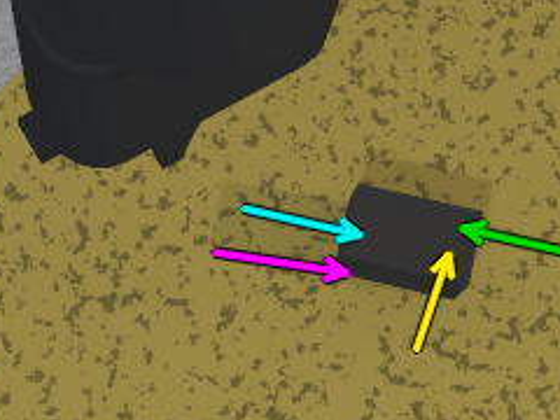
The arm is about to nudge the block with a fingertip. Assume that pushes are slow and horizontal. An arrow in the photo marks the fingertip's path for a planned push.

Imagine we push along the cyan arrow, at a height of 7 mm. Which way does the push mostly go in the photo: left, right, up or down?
right

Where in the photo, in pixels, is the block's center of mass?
(406, 242)

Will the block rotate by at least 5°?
No
